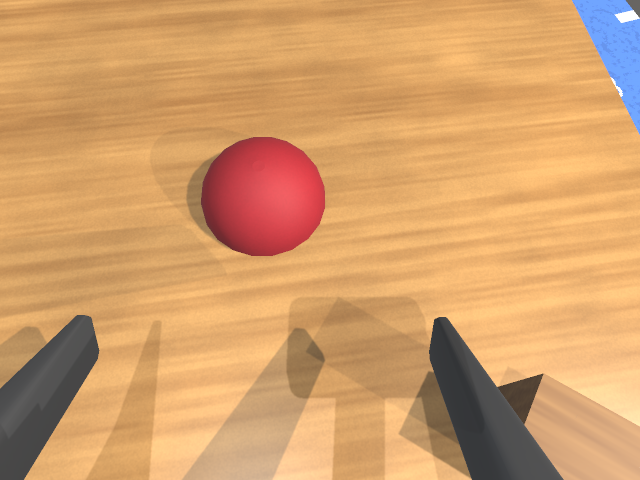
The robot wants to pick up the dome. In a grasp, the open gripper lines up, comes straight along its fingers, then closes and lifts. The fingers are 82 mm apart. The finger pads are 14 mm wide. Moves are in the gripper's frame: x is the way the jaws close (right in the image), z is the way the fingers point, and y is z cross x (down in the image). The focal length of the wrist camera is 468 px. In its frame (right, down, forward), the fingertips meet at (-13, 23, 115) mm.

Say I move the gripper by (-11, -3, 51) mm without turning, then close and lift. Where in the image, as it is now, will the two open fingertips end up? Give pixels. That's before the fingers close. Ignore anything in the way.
(123, 232) and (365, 235)

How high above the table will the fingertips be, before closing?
10 mm

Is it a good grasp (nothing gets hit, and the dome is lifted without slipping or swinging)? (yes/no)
no
